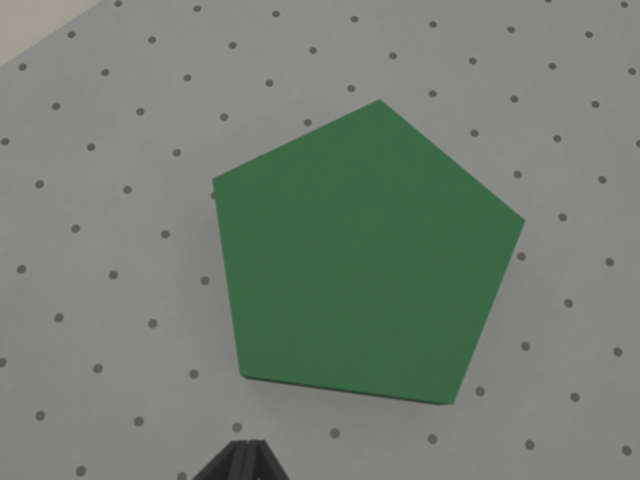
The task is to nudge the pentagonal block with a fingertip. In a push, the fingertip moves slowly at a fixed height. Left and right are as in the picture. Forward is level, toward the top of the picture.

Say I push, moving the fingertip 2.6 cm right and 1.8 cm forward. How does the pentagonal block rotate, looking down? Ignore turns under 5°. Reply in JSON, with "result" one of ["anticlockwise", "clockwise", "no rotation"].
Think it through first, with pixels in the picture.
The push goes from (248, 455) to (388, 352).
In the picture, it goes mostly right.
The center of mass is at (359, 256).
The push's line passes below the center of mass.
Pushing right, below the center of mass, turns it counterclockwise.
Answer: {"result": "anticlockwise"}
